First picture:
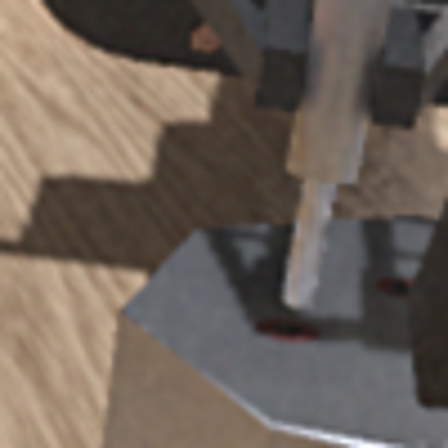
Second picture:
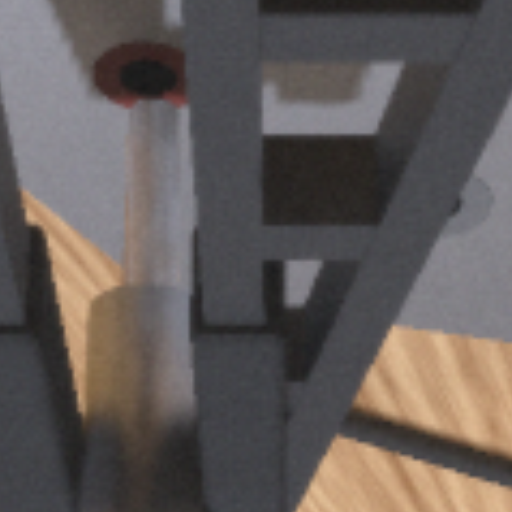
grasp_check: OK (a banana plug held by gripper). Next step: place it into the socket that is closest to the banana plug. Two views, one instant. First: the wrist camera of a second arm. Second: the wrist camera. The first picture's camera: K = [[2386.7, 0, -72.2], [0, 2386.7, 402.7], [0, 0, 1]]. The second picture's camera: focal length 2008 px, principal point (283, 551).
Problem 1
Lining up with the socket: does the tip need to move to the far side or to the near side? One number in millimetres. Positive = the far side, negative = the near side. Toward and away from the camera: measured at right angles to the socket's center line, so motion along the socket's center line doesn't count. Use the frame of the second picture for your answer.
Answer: +1
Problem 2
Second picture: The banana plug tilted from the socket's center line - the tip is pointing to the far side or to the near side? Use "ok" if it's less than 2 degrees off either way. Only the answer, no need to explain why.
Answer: ok
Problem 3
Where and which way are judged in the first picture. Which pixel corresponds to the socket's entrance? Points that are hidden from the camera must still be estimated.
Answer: (287, 330)
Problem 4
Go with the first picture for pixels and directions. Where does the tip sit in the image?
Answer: (297, 306)
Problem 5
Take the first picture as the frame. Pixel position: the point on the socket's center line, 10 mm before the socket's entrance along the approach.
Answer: (298, 258)
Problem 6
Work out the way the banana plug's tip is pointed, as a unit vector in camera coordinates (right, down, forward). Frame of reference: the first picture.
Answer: [-0.11, 0.91, 0.39]
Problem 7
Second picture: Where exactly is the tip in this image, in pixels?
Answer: (155, 108)
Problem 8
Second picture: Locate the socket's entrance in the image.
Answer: (148, 77)
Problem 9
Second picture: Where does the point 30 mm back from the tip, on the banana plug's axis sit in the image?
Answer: (144, 465)
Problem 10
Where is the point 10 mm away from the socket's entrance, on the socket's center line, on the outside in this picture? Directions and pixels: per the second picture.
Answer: (140, 187)
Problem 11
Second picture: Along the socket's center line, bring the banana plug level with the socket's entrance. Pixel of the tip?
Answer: (157, 72)
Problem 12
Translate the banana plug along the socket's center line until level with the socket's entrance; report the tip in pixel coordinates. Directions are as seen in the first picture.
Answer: (293, 330)
